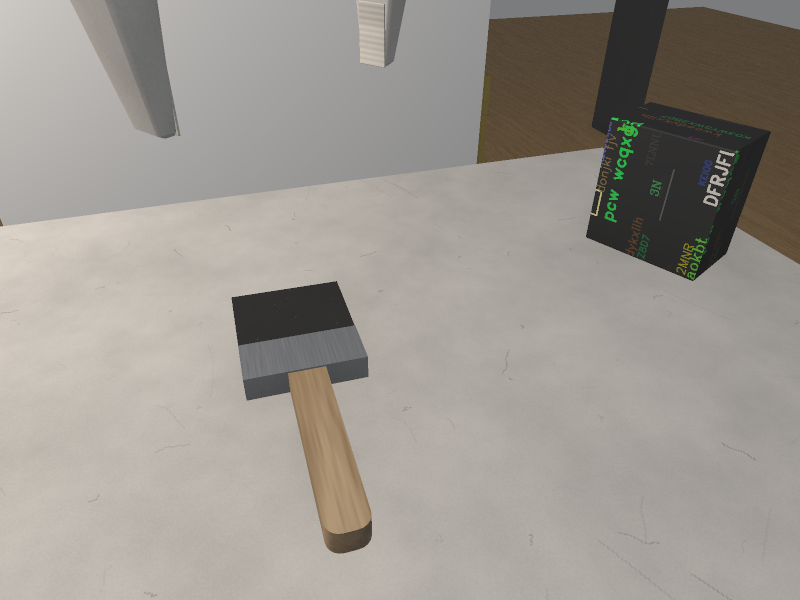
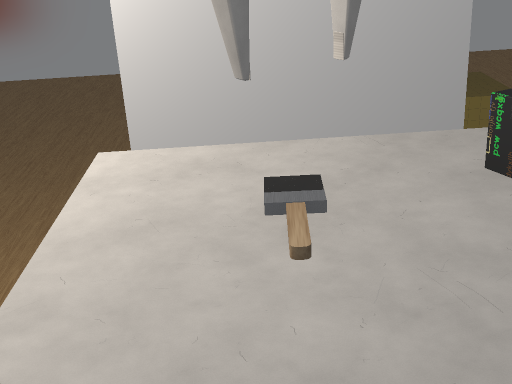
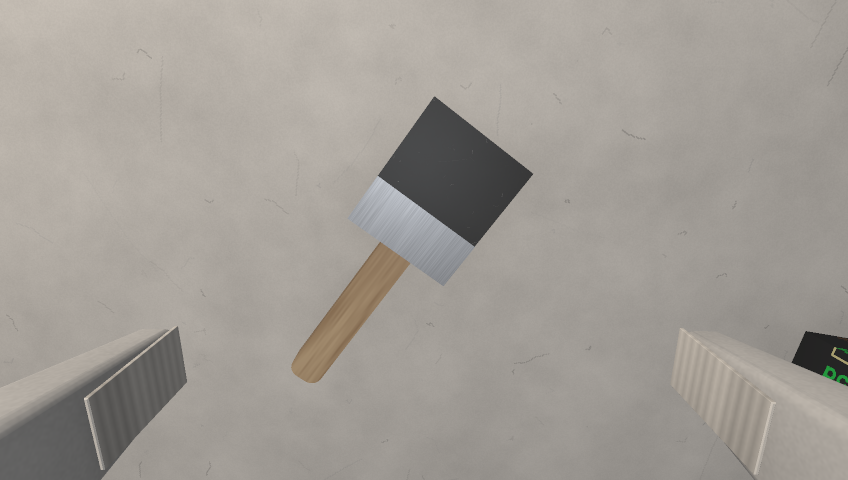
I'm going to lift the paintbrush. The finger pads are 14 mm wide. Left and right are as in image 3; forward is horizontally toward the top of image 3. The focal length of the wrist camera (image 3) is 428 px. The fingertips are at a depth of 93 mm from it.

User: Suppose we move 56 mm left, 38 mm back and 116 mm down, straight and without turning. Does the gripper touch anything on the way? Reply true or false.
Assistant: false

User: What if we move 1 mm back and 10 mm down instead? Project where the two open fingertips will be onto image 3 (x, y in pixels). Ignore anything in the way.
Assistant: [206, 336] and [651, 338]

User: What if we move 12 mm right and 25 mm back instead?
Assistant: [249, 450] and [709, 453]

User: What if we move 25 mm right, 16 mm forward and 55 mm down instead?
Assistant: [340, 225] and [664, 225]

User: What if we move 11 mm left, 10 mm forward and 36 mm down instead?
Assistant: [208, 259] and [574, 260]

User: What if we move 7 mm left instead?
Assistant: [149, 354] and [640, 356]

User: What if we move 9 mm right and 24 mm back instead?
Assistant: [235, 445] and [696, 448]
